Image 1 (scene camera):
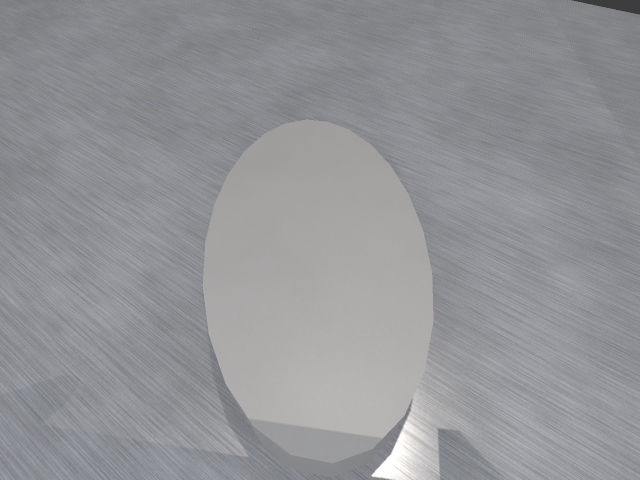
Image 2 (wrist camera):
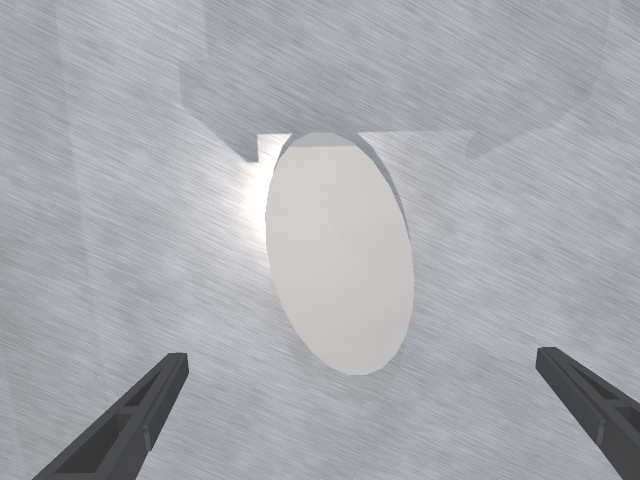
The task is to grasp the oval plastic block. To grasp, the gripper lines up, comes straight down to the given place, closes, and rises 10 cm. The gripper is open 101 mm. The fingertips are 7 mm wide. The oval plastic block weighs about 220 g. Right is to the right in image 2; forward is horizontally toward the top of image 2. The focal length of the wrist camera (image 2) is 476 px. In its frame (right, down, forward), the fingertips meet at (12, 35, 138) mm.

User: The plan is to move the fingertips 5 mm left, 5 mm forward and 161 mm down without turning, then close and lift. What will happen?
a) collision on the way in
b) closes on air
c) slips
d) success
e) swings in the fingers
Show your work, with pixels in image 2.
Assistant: Open fingertips: (250, 216) and (414, 213)
Their height above the table: 11 mm
Way in: clear.
The fingers overlap it by 12 mm from their tips.
Width at the pads: 81 mm
Once gripped, the pads press on it about 10° from head-on.
Weight: about 220 g
Center of mass: (340, 256), 27 mm horizontally from the middle of where it's gripped
The pads can hold that.
Answer: d
